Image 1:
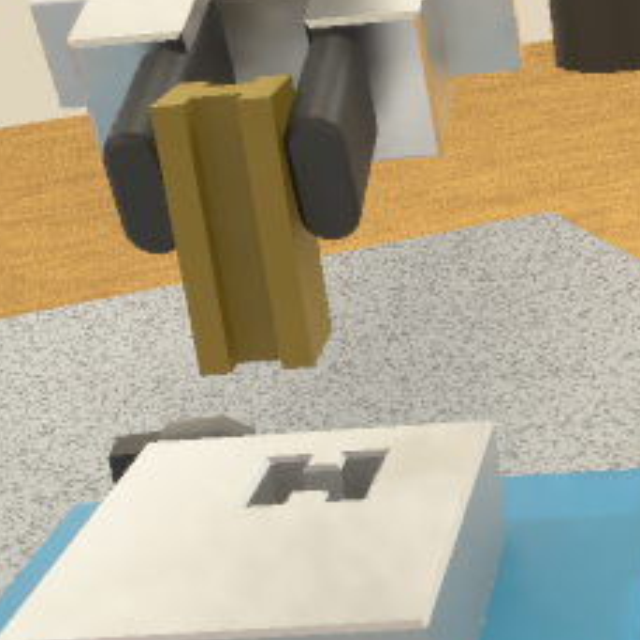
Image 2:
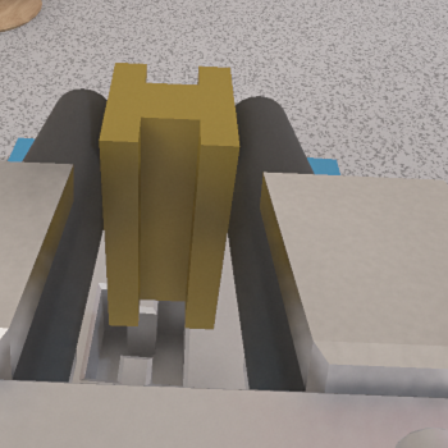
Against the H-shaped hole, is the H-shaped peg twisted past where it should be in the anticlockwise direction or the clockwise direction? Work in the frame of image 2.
anticlockwise
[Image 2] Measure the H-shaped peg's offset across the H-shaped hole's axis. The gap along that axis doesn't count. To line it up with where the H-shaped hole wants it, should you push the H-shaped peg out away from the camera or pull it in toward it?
Push out
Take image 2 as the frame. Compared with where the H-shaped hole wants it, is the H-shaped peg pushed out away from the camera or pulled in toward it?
Pulled in
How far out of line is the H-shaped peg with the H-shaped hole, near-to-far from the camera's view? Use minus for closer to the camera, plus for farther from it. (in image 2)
-2.5 mm
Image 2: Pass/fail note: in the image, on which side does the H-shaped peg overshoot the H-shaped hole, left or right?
Right
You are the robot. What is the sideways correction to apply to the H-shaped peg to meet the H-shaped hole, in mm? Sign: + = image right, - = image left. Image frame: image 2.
-4.9 mm
